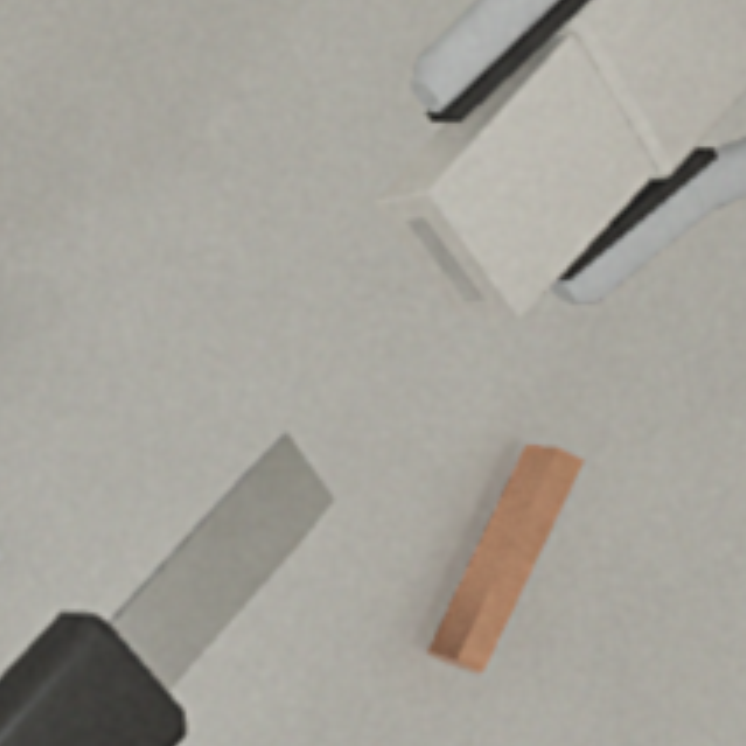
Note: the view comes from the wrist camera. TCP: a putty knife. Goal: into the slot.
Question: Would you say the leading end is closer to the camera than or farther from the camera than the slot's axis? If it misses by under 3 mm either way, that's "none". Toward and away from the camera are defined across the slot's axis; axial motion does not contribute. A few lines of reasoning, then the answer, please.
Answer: Leading end at (310, 466), slot at (445, 261)
Gap along the axis ≈ 30.1 mm
Pushed straight in, it lands at (459, 303)
Its miss has a component of 27.0 px farther from the camera
Scale that way ≈ 4.04 px/mm
Offset = 27.0 / 4.04 = 6.7 mm
Answer: Farther
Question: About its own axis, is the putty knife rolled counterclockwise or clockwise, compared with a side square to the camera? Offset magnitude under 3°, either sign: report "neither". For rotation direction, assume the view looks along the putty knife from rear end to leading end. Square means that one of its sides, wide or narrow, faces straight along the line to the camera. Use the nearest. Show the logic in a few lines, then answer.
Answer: Across its leading end, its midline runs from (286, 433) to (333, 499)
Square to the camera, that would run from (273, 439) to (347, 495)
So it's rolled about 30° clockwise
Answer: Clockwise
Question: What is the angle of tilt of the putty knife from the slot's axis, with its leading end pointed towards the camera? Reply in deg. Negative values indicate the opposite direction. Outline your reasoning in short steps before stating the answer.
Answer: If it were straight, the putty knife would be seen about 75° from end-on
It's seen about 59° from end-on
Its rear end leans 75 - 59 = 16° closer to the camera, so its leading end points farther from the camera
Answer: -16
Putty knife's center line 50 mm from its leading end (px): (78, 723)
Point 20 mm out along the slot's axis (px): (340, 376)
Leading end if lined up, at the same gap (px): (289, 433)
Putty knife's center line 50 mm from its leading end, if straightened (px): (75, 723)
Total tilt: 15°
